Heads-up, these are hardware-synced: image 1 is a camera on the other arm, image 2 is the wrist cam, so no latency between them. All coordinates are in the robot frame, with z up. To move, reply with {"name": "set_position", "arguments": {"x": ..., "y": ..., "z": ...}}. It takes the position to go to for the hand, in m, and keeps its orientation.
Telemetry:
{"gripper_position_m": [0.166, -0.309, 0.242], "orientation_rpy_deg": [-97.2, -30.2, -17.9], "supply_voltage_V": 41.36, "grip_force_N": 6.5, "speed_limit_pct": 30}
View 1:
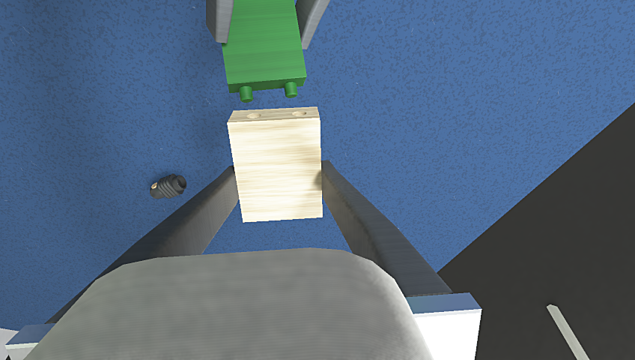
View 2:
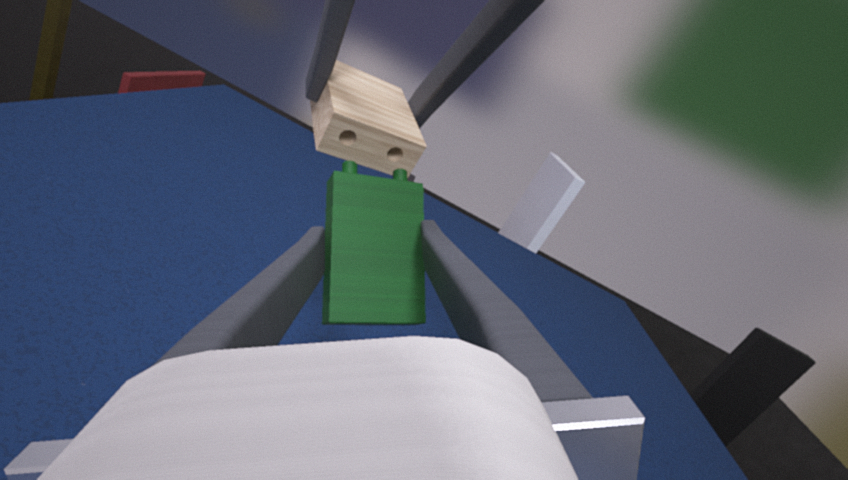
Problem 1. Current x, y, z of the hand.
[0.166, -0.309, 0.242]
